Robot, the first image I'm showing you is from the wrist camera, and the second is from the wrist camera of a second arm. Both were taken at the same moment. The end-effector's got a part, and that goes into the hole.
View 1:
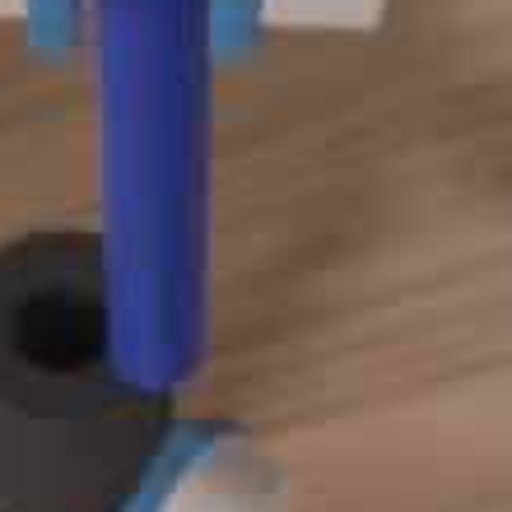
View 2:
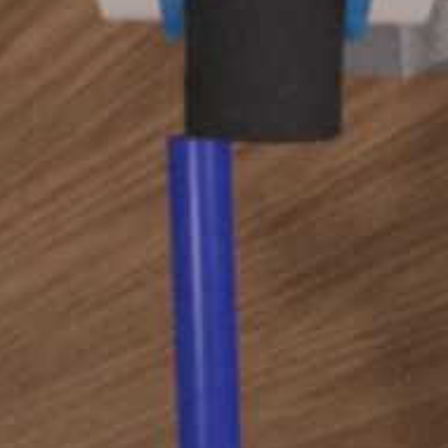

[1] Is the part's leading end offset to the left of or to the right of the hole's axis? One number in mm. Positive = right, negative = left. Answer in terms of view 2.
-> -5.4
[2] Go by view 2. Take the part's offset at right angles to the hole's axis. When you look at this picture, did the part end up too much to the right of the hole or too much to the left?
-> left
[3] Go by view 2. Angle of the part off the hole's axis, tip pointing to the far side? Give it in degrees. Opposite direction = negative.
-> -2
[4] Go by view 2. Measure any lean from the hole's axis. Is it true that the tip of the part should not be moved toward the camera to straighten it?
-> Yes
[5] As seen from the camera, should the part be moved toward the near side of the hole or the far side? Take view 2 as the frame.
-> near
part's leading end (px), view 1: x=158, y=347
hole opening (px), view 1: x=63, y=322
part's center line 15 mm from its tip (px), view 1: x=156, y=190
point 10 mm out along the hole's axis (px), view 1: x=58, y=229
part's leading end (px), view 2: x=198, y=136
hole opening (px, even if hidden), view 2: x=262, y=135
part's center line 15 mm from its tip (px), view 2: x=204, y=309
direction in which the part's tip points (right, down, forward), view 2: [-0.03, -1.00, -0.04]
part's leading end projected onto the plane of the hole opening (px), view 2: x=198, y=132
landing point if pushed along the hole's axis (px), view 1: x=158, y=350
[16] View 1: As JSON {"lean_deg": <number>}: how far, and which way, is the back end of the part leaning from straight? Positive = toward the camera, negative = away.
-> {"lean_deg": -3}
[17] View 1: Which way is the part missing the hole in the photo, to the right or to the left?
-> It's missing it to the right.
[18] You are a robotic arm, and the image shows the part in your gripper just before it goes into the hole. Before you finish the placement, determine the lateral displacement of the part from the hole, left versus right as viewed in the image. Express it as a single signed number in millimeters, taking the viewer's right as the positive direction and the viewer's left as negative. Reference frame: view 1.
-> +5.4 mm
